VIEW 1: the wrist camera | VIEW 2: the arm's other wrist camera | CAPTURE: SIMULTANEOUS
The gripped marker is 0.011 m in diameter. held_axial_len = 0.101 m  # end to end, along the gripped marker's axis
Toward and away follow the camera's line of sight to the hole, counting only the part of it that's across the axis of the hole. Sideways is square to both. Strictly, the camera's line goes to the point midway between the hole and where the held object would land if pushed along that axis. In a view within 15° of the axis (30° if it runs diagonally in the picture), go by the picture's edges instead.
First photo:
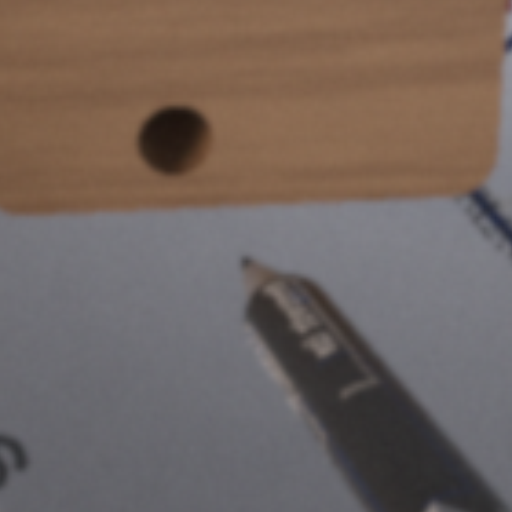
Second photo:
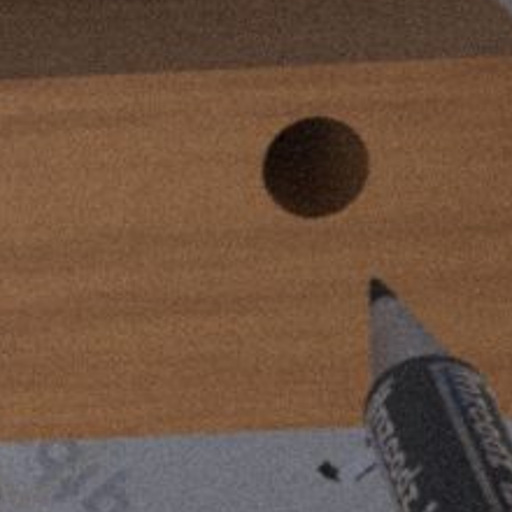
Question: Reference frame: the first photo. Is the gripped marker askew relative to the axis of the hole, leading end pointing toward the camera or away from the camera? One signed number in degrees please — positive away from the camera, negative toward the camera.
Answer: 7
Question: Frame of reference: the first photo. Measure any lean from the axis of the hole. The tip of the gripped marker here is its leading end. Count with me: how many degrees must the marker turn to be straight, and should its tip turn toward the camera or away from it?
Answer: 7 degrees, toward the camera.
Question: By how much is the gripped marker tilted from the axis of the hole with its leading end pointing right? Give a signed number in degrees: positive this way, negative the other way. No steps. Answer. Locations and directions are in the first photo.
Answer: -5
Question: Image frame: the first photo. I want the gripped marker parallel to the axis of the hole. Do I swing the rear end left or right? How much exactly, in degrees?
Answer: 5° left
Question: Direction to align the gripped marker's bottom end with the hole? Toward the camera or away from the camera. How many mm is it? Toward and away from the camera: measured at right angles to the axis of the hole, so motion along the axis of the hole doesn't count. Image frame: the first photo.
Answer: 2.2 mm toward
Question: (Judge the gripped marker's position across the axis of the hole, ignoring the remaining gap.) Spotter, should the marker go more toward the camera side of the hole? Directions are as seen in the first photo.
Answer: Yes
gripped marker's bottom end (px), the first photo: x=245, y=260
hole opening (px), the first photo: x=175, y=140
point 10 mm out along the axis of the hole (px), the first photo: x=187, y=166
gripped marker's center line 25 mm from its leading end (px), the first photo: x=295, y=327
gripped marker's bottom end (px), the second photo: x=374, y=282
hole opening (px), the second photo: x=315, y=167
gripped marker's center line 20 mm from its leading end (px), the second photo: x=422, y=396
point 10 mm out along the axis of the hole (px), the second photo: x=335, y=197
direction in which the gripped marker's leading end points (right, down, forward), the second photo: [0.02, -0.41, 0.91]
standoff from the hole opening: 38.3 mm
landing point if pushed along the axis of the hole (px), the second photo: x=292, y=157
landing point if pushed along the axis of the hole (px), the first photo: x=191, y=147
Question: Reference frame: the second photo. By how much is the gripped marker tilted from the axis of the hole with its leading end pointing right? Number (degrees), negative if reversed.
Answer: 1
